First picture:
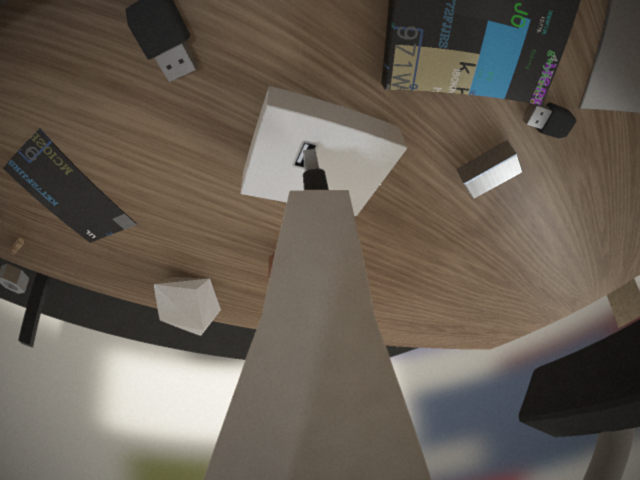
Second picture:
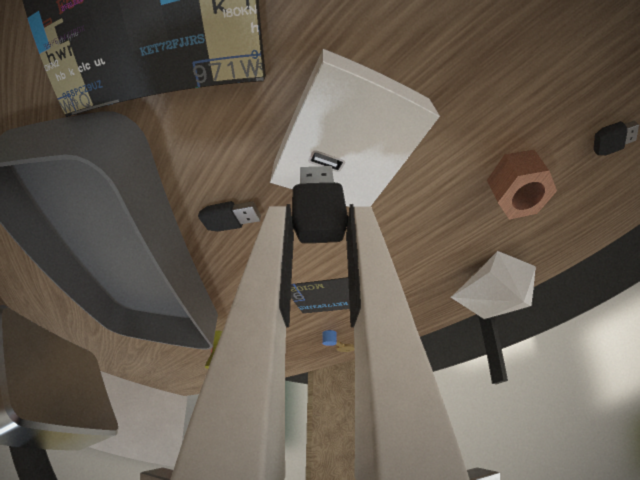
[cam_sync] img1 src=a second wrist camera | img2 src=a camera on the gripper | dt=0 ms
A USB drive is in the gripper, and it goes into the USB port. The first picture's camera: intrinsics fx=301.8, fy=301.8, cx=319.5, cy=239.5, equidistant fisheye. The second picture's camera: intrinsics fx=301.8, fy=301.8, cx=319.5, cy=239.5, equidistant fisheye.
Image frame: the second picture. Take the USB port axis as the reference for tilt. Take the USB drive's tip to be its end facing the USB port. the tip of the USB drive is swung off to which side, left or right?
left
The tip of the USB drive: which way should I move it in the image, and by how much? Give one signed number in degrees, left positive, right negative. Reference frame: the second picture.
-4°
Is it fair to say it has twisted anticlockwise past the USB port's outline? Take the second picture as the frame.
Yes
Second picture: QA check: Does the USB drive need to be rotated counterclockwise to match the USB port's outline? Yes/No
No
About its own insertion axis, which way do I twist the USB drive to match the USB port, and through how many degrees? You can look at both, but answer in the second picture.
Clockwise, through 23 degrees.
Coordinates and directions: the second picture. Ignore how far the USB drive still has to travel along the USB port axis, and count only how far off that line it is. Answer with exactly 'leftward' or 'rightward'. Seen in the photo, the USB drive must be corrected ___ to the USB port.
rightward
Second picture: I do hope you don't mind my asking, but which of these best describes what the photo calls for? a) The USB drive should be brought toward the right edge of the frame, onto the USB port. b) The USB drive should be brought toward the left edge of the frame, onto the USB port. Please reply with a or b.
a
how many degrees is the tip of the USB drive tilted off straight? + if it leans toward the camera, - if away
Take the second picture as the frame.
-4°
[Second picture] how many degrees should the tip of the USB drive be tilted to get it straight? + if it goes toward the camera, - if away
+4°
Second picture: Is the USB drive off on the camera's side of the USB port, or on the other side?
the camera's side
